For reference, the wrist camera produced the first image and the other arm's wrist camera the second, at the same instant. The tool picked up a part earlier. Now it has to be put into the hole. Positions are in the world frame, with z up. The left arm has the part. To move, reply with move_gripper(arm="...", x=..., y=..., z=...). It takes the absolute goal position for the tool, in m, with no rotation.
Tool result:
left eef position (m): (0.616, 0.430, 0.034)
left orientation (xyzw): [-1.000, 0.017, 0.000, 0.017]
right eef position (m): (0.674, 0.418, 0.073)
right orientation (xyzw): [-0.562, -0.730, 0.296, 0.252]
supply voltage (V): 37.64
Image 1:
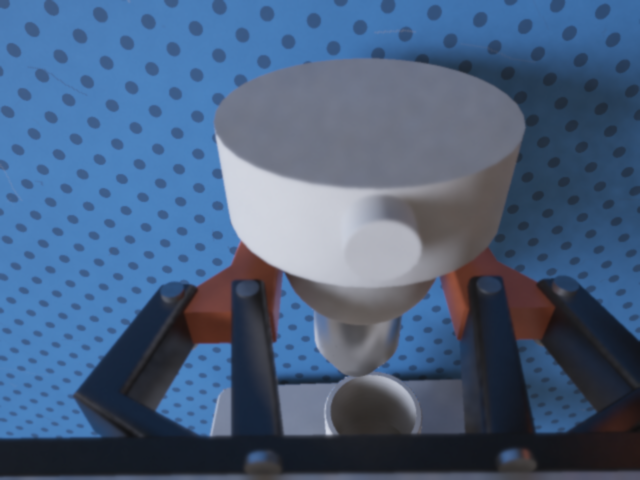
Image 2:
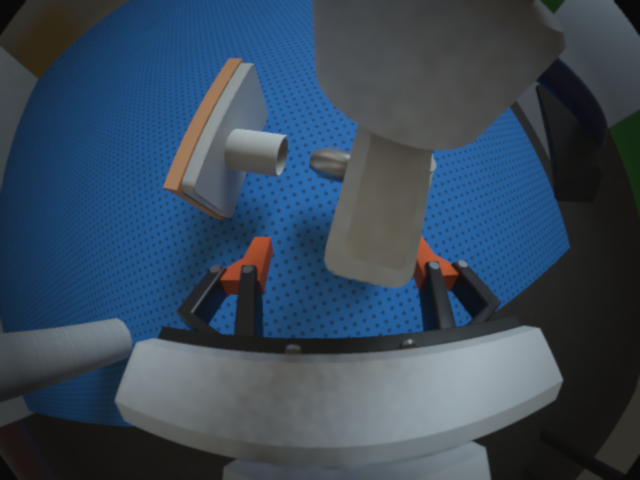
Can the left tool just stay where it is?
move_gripper(arm="left", x=0.616, y=0.430, z=0.034)
